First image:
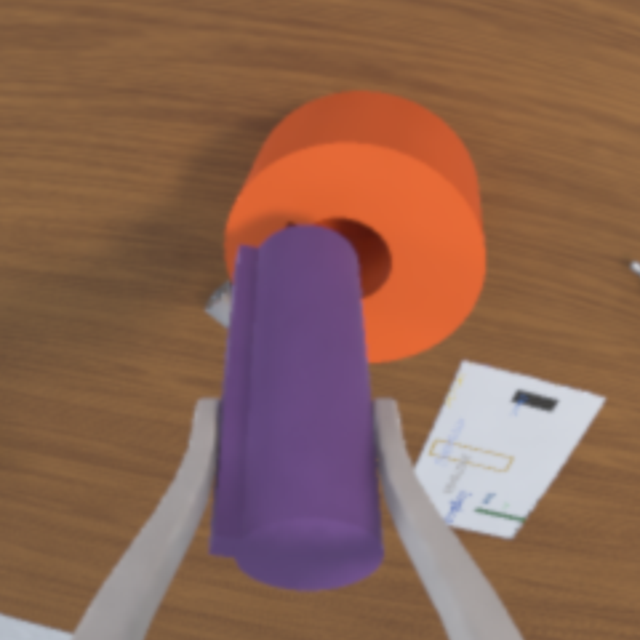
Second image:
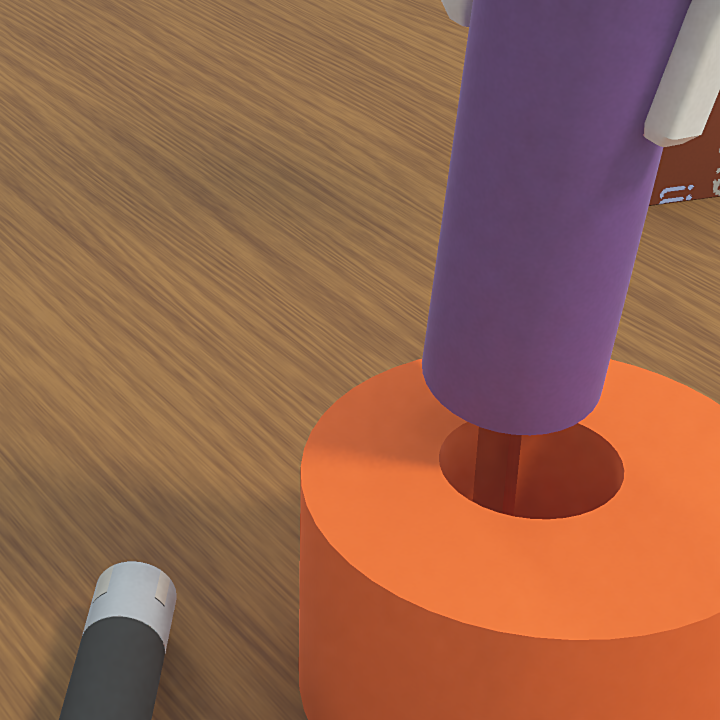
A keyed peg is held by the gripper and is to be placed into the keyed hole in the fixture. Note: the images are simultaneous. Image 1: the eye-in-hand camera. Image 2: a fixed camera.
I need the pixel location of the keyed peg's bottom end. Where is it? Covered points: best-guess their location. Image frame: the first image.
(305, 268)

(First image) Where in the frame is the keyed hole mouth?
(341, 260)

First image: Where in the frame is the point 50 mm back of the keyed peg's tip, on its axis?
(307, 402)

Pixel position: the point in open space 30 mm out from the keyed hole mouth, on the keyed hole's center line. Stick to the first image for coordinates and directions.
(329, 322)

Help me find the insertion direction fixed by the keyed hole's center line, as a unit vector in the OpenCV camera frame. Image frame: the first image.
[0.16, -0.72, 0.68]

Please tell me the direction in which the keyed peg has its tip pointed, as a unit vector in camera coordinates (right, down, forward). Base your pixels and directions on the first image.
[0.00, -0.77, 0.63]

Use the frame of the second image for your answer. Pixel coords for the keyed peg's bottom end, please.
(512, 371)

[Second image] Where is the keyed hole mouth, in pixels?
(531, 462)

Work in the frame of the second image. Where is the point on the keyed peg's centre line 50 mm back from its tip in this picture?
(564, 105)

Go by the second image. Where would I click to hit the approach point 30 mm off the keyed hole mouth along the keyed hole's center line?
(548, 299)

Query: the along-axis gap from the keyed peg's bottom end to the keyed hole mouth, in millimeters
11.3 mm

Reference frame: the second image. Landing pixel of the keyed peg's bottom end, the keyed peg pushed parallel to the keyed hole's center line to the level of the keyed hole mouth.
(506, 429)

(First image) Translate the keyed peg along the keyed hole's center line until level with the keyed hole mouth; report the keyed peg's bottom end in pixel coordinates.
(311, 247)

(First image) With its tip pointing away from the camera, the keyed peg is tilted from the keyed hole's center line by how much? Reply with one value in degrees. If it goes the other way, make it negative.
-3

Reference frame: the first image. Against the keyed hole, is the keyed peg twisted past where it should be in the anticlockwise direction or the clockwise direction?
anticlockwise

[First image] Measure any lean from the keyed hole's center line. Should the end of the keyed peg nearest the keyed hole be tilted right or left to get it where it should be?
right

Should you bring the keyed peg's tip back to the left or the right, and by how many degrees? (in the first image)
The right, 10°

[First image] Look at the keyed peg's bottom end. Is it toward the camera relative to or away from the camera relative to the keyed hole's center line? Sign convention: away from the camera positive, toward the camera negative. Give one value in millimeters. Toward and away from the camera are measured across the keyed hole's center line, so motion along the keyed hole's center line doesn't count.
-2.2

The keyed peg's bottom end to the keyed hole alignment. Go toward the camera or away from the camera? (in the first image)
away
